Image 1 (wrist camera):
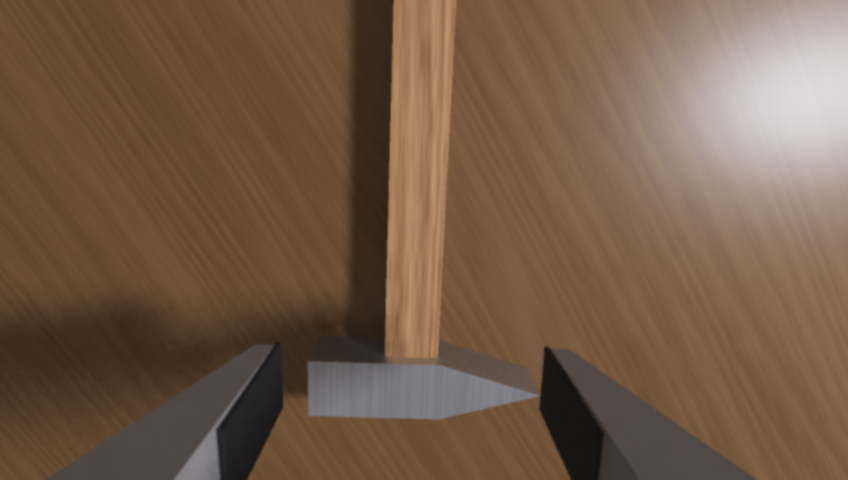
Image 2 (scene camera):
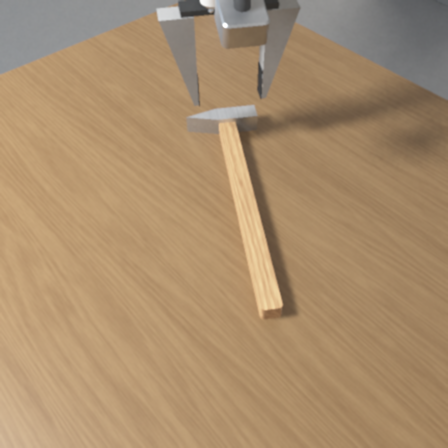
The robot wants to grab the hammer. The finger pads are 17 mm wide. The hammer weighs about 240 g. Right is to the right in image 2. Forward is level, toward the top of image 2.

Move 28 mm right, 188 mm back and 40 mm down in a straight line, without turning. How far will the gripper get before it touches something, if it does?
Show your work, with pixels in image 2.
Path of the gripper's tip: (229, 98) to (262, 267)
Height above the table: 60 mm to 20 mm
Nothing is in the way.
Answer: All the way
